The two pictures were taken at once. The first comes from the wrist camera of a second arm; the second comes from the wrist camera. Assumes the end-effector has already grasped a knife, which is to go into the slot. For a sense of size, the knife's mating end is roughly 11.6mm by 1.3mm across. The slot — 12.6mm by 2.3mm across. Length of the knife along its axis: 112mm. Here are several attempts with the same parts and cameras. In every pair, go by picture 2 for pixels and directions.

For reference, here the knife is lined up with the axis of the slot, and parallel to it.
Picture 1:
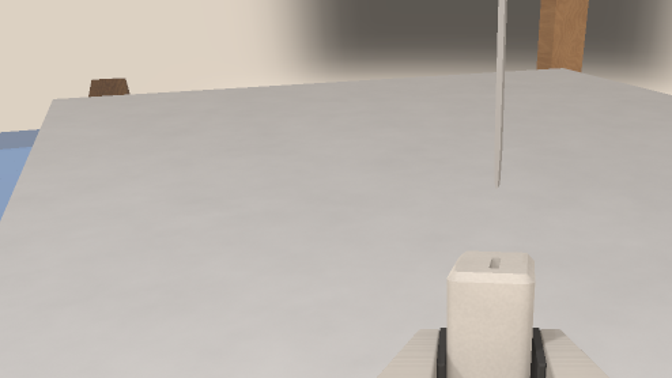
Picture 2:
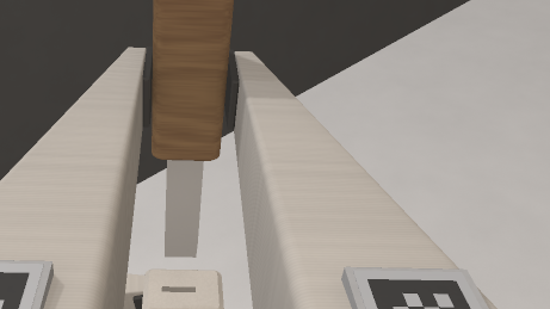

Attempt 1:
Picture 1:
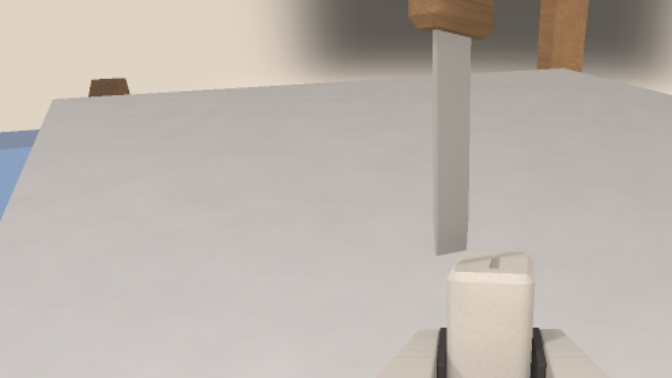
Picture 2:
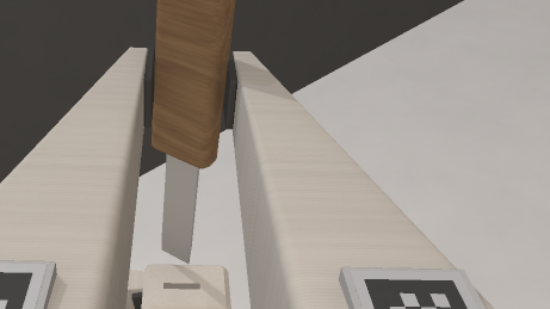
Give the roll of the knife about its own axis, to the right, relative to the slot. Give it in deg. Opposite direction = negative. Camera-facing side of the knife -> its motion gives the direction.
-32
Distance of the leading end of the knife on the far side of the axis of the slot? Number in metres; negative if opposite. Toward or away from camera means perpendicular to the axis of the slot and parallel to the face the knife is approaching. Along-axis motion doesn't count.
0.0103
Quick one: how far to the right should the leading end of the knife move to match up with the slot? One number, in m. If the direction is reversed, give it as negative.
0.0028
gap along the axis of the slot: 0.0026 m

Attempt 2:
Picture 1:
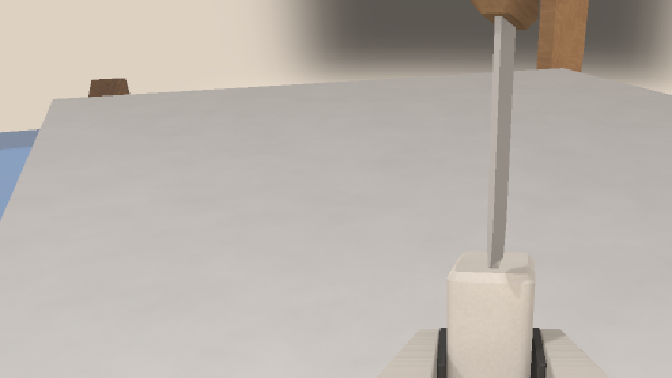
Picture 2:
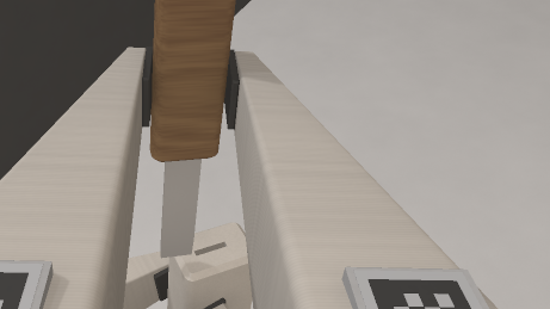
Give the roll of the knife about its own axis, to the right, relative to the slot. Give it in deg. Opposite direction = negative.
-12
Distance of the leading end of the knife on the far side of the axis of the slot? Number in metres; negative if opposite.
-0.0069
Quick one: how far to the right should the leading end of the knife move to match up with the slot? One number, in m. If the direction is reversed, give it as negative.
0.0123
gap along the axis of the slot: 0.0030 m
